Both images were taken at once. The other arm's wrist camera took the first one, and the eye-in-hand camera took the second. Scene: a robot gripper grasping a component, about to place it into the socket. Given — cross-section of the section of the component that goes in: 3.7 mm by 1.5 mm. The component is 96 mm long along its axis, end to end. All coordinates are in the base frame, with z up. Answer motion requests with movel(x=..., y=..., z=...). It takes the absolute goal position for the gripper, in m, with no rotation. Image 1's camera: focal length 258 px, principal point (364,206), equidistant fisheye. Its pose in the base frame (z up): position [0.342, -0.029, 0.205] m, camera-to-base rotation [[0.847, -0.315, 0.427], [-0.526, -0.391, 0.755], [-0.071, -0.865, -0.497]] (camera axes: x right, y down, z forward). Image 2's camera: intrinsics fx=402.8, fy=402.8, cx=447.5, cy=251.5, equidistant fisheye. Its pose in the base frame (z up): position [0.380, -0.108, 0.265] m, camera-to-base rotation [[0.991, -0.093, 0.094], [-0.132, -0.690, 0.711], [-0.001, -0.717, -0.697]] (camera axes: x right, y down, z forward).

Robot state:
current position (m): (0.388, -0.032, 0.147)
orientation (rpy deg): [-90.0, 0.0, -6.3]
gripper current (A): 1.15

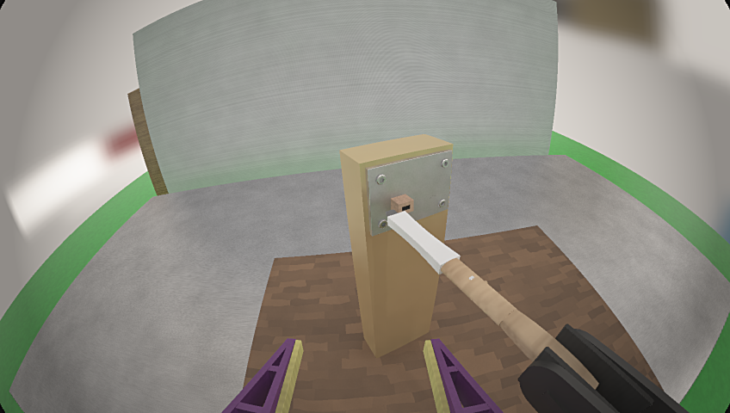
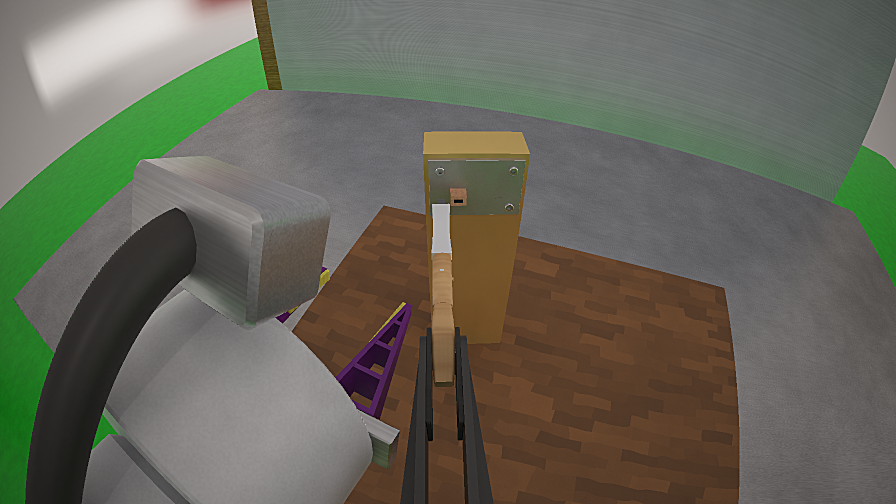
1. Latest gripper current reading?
1.15 A
